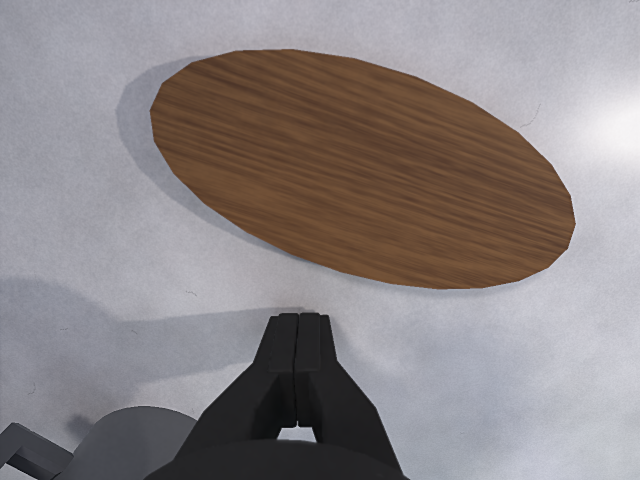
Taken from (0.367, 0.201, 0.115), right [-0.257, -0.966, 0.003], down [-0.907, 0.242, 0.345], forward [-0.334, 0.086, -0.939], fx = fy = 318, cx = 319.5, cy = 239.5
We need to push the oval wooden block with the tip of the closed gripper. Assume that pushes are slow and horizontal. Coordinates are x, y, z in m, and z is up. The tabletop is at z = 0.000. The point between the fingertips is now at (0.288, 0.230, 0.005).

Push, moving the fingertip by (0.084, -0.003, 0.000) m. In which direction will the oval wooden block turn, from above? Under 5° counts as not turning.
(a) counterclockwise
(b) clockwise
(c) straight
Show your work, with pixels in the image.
The push goes from (300, 337) to (239, 128).
In the image, it goes mostly up.
The center of mass is at (371, 181).
The push's line passes left of the center of mass.
Pushing up, left of the center of mass, turns it clockwise.
Answer: b
